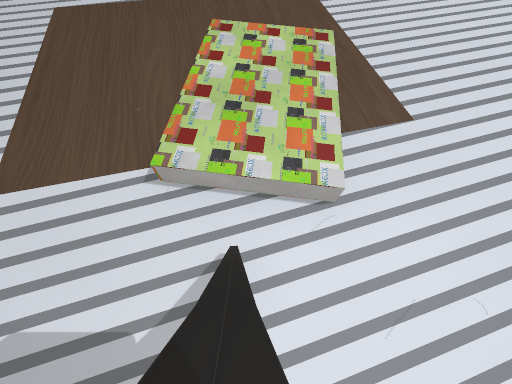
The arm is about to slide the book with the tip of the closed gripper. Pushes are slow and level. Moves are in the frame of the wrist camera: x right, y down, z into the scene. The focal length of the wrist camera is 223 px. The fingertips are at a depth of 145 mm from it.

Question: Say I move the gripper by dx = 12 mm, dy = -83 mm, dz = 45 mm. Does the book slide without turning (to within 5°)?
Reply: Yes
